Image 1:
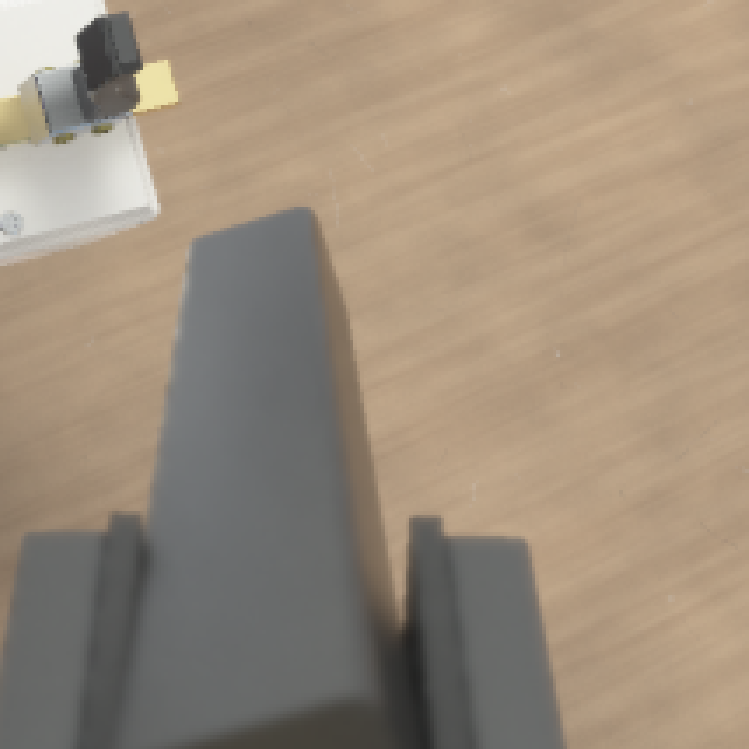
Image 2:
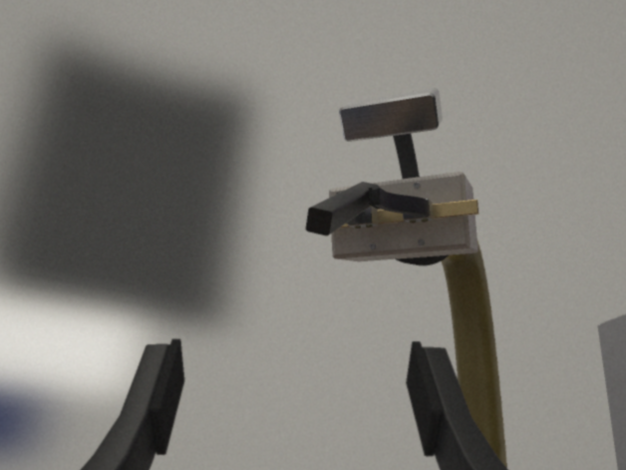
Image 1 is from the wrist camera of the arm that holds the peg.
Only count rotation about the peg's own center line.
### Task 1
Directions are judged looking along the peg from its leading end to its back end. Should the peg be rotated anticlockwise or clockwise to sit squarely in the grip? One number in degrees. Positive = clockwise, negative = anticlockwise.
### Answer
-18
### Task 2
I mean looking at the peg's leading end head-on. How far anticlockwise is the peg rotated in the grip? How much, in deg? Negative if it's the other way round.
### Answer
-18
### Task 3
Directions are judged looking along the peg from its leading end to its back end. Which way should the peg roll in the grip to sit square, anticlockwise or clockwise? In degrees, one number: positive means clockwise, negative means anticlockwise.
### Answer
-18
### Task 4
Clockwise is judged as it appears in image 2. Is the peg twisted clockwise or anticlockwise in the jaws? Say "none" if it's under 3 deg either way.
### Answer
clockwise
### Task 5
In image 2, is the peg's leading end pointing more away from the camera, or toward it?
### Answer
toward
